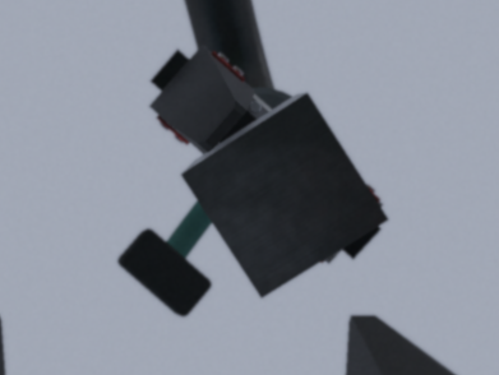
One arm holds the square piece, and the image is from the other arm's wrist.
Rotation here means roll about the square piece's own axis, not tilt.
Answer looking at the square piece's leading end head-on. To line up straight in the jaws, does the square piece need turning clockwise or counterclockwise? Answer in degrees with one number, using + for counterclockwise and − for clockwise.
16
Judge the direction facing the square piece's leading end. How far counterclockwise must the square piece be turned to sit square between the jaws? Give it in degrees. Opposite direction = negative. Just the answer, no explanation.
16
